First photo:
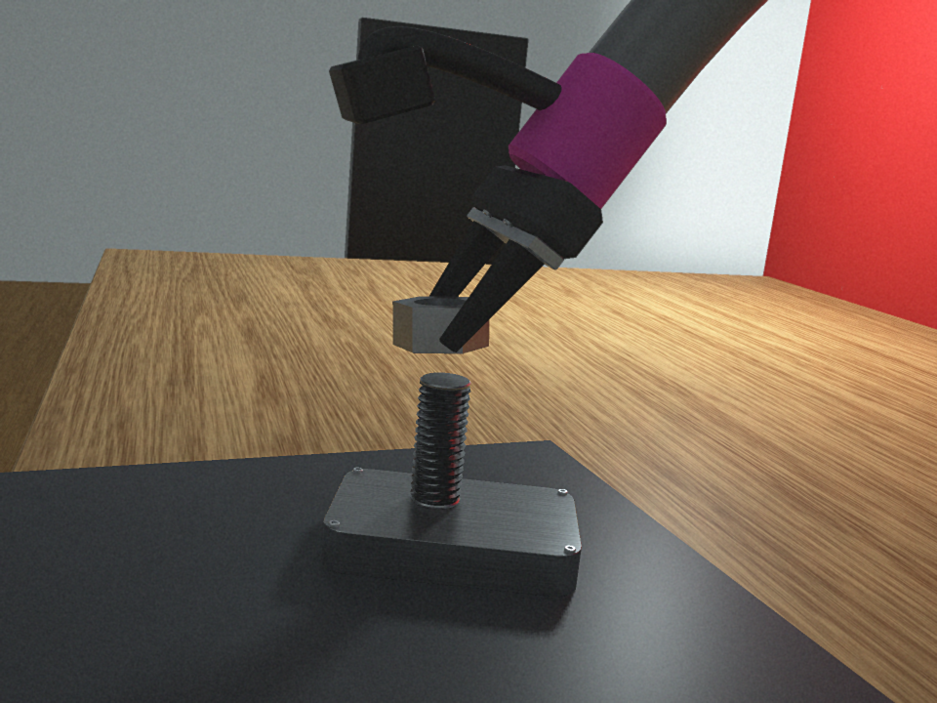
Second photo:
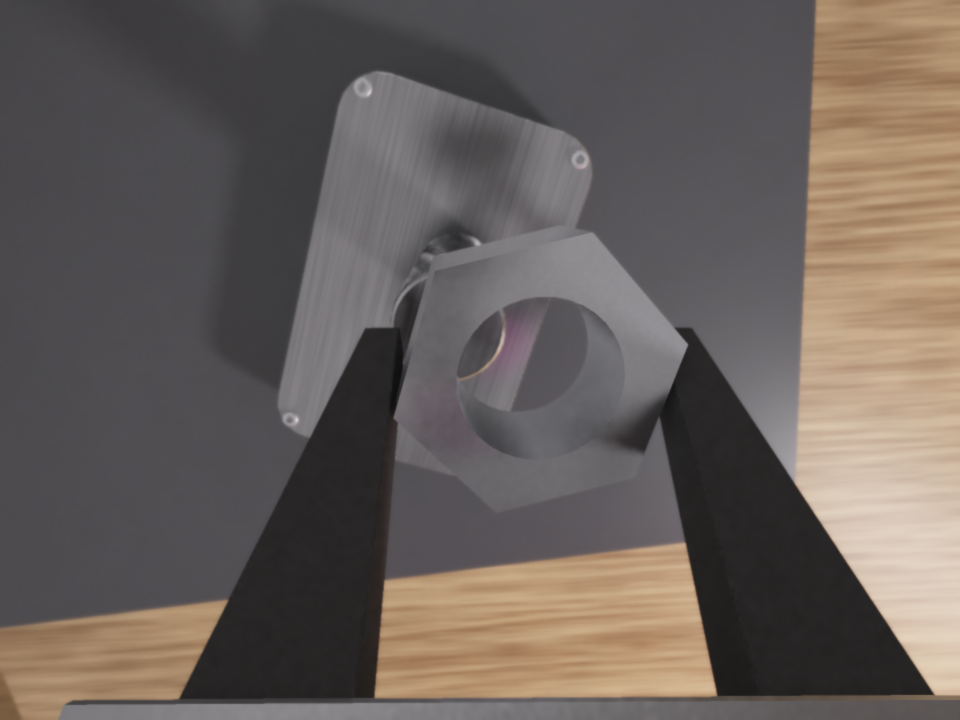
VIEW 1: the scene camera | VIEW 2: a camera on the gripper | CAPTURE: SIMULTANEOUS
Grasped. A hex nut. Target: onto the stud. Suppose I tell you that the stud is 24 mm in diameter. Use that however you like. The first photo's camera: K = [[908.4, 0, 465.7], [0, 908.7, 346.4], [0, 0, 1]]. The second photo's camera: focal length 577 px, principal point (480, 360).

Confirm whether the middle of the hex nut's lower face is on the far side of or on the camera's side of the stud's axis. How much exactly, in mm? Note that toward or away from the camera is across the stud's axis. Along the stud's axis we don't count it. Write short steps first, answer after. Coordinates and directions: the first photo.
The first photo: leading end at (440, 345), stud at (445, 379)
The second photo: leading end at (519, 346), stud at (447, 329)
Let g be the gap along the axis, d the offset away from the first photo's camera, and s the offset to the right in the first photo
s ≈ -3.5 mm
In the first photo it looks 15.2 mm out along the axis: 0.96 g + 0.28 d = 15.2
In the second photo it looks 13.2 mm across the axis (right is positive): 1.0 d - 0.08 s = 13.2
Solving: g = 12.1 mm, d = 12.9 mm
So: far side, 12.9 mm
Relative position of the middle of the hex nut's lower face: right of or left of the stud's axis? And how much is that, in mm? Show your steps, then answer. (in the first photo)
Leading end at (440, 345), stud at (445, 379)
Gap along the axis ≈ 12.1 mm
Pushed straight on, it lands at (438, 370)
Its miss has a component of 7.7 px left
Scale that way ≈ 2.19 px/mm
Offset = 7.7 / 2.19 = 3.5 mm
So: left, 3.5 mm
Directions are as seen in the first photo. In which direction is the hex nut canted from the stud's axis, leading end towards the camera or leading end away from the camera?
towards
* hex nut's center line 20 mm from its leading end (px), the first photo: (440, 302)
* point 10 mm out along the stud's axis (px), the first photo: (447, 358)
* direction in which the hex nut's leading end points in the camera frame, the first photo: [-0.01, 0.98, 0.18]
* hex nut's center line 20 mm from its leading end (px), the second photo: (541, 380)
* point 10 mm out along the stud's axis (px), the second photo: (445, 344)
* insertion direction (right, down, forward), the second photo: [-0.01, -0.34, 0.94]
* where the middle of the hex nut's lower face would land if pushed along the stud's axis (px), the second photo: (515, 327)
